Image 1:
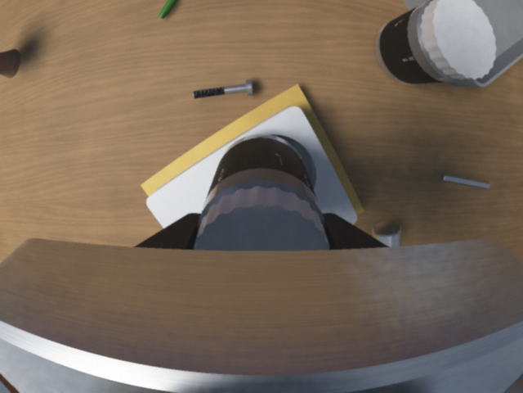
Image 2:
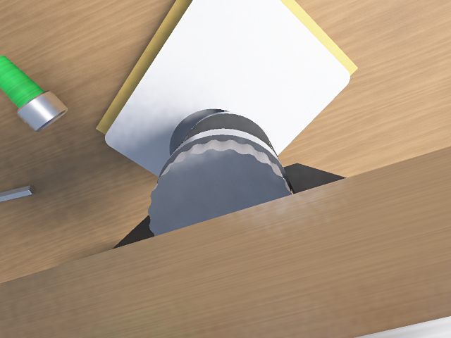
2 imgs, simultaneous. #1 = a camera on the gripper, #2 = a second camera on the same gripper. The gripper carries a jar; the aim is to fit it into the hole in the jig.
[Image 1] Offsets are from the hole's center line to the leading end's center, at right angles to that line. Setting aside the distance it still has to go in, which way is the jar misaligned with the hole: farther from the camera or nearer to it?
Nearer

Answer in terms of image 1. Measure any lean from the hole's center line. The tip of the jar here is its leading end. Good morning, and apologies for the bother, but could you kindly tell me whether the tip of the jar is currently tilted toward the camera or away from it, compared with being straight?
Toward

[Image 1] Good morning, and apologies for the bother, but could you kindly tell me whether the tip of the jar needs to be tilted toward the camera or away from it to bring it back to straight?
Away

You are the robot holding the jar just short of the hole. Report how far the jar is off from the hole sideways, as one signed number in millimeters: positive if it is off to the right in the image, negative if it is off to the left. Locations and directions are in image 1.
-7 mm
